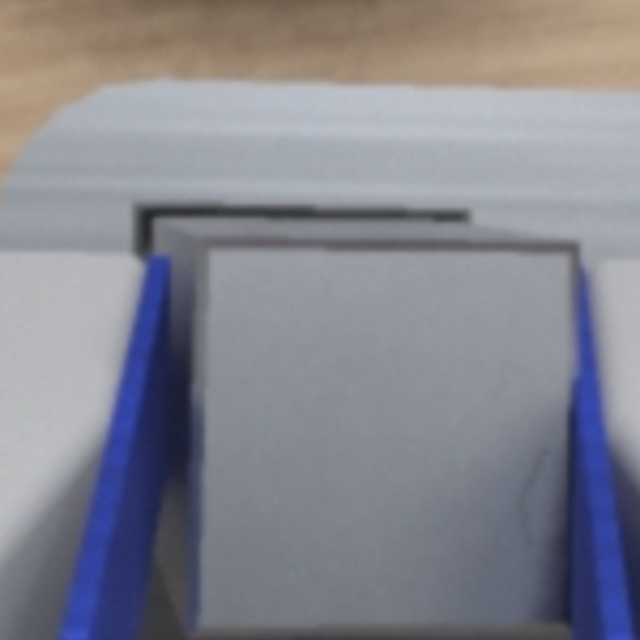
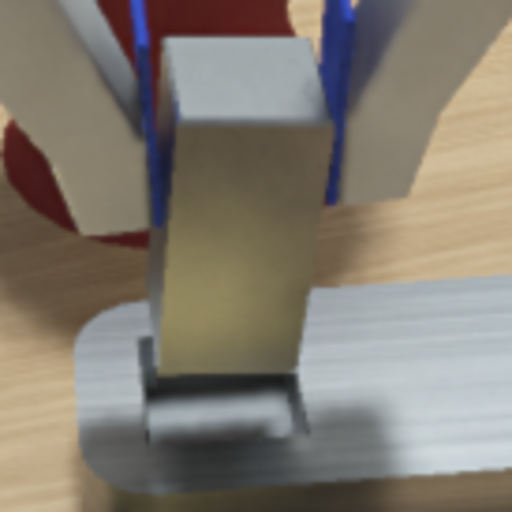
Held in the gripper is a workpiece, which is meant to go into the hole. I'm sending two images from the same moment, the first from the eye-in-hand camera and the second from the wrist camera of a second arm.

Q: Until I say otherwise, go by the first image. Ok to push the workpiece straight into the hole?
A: Not yet. Swing the workpiece's tail end 5 deg to the left, pivoting on its tip. Move the workpiece 0.9 mm toward the bottom of the picture. Then slide it straight in.
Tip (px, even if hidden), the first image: [300, 371]
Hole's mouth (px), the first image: [297, 377]
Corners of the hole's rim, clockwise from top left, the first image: [139, 208], [464, 215], [456, 546], [126, 542]
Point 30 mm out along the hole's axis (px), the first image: [306, 419]
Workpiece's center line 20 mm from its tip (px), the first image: [341, 401]
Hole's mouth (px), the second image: [220, 384]
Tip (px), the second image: [219, 330]
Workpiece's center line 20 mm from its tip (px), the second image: [233, 204]
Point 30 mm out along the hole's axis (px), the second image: [219, 199]
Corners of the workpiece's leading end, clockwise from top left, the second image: [150, 289], [273, 287], [291, 372], [160, 375]
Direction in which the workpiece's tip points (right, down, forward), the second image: [-0.05, 0.73, 0.68]
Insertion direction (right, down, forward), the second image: [0.04, 0.73, 0.68]
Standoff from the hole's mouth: 8.6 mm
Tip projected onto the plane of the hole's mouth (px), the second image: [219, 379]
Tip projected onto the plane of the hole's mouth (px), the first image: [297, 361]
